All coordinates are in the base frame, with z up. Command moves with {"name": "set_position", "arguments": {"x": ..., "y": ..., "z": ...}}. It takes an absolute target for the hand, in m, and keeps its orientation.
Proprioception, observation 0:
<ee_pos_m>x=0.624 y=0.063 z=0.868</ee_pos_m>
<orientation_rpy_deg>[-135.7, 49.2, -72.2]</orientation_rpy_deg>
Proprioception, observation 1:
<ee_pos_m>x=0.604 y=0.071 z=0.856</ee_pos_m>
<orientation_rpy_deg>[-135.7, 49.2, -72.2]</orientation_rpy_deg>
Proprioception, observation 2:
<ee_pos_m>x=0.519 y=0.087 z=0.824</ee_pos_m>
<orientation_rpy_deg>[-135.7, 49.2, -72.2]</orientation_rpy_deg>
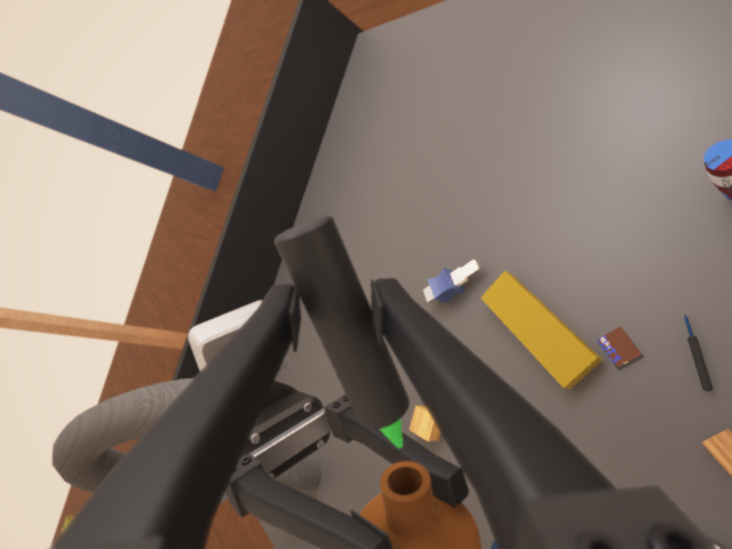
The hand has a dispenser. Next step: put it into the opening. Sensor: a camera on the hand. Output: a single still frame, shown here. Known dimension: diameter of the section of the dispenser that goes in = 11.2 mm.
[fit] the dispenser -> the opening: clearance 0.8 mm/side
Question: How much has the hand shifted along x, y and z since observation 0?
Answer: x=-0.105 y=0.024 z=-0.044

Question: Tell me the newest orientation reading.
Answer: [-135.7, 49.2, -72.2]

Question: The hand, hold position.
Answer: {"name": "set_position", "arguments": {"x": 0.519, "y": 0.087, "z": 0.824}}
